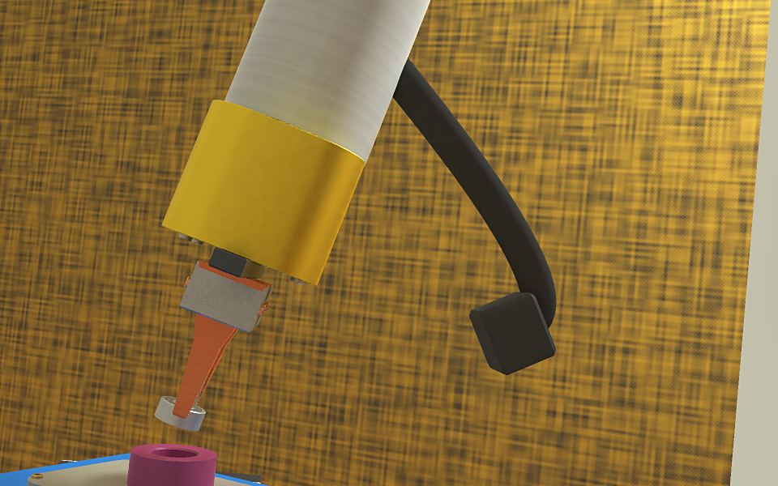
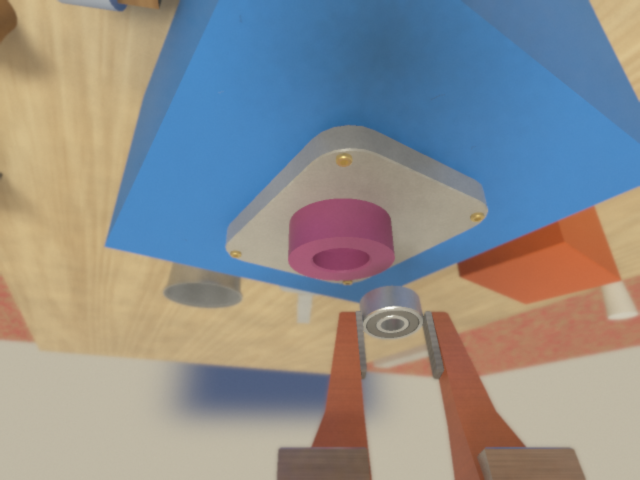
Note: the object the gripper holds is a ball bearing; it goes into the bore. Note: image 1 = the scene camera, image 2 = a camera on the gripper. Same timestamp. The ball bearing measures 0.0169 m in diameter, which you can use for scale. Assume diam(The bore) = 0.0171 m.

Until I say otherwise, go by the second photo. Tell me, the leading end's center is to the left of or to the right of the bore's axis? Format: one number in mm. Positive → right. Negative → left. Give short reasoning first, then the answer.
Leading end at (389, 303), bore at (341, 261)
Gap along the axis ≈ 13.5 mm
Pushed straight in, it lands at (385, 259)
Its miss has a component of 44.4 px right
Scale that way ≈ 3.37 px/mm
Offset = 44.4 / 3.37 = 13.2 mm
Answer: 13.2
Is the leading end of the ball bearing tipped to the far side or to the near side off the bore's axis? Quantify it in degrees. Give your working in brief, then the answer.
If it were straight, the ball bearing would be seen about 72° from end-on
It's seen about 57° from end-on
Its tail end leans 72 - 57 = 15° to the near side, so its leading end points to the far side
Answer: Far side, 15°
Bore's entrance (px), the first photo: (174, 452)
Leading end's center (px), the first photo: (176, 422)
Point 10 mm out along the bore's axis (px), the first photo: (177, 425)
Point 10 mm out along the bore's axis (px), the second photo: (342, 293)
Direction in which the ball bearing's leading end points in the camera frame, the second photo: [0.00, -0.73, 0.68]
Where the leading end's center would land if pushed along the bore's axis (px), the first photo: (172, 459)
